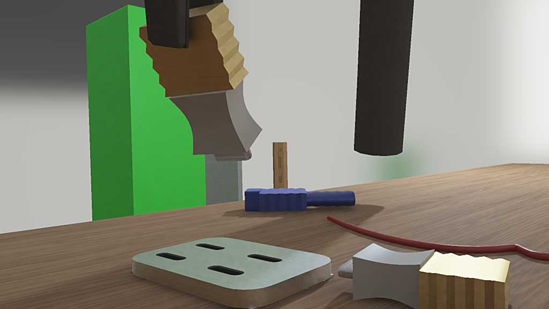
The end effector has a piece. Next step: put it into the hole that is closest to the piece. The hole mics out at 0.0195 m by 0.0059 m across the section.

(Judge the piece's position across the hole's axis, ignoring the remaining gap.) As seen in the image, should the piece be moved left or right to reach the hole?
Left

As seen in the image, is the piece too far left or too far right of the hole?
Too far right

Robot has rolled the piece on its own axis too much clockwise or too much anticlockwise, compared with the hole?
anticlockwise

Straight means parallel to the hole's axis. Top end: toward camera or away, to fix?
away

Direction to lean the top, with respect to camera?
Away from the camera.

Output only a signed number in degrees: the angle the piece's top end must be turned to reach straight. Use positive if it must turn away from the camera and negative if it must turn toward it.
27

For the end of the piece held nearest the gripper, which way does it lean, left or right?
left

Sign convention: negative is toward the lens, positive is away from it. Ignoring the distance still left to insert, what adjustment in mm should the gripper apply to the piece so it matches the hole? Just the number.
3

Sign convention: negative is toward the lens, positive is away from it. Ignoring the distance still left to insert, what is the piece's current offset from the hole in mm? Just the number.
-3
